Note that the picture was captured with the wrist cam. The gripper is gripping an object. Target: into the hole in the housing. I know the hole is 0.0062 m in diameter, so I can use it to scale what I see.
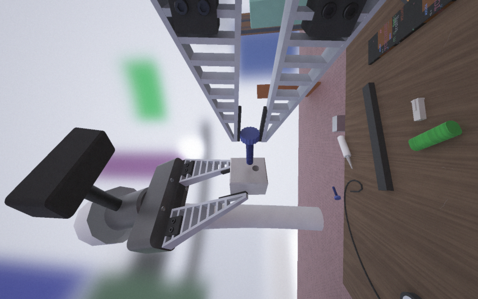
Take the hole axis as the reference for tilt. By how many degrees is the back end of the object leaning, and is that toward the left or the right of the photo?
3°, toward the left.
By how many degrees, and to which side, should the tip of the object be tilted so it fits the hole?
3° to the left
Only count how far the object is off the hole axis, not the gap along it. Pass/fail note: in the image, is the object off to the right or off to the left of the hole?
Off to the left
